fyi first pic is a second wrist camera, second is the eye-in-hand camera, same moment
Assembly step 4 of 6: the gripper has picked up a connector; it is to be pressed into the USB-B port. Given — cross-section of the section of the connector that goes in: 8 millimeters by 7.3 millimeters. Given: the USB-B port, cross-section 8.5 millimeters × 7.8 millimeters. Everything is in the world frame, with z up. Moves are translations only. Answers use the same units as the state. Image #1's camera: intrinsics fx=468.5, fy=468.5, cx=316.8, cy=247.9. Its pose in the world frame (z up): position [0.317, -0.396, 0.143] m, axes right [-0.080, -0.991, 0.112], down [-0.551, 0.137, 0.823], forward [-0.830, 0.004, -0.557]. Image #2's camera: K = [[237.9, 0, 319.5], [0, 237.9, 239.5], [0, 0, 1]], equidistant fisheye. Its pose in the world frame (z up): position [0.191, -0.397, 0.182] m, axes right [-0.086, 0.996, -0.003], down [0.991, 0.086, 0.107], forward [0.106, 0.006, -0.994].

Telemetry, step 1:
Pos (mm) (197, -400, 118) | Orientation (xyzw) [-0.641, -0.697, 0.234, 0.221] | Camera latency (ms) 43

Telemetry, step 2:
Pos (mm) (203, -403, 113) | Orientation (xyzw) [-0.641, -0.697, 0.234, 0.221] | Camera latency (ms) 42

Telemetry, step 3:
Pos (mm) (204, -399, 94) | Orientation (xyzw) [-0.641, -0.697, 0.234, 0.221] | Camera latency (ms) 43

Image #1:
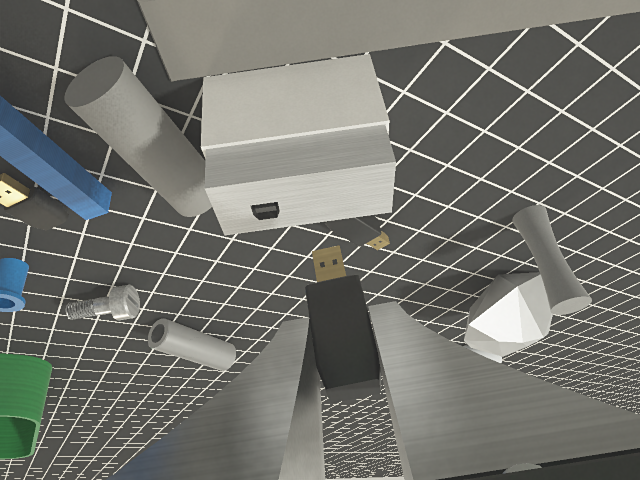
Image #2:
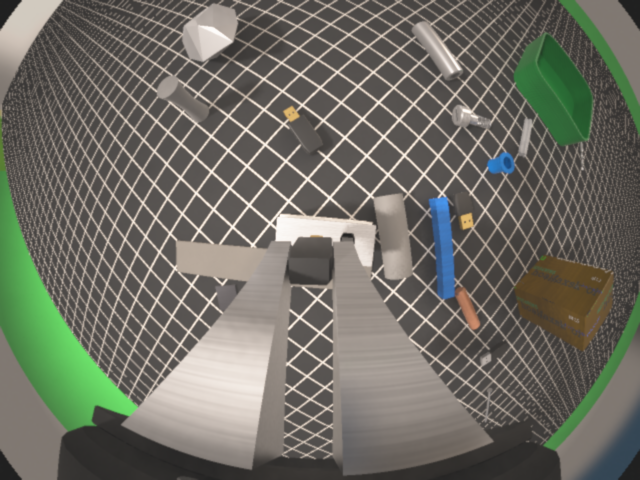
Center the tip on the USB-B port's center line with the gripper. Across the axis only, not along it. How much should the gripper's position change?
(-1, 17, 0)

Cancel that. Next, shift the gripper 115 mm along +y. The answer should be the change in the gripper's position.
(0, 115, 0)

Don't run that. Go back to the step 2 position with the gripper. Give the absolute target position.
(203, -403, 113)

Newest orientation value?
[-0.641, -0.697, 0.234, 0.221]
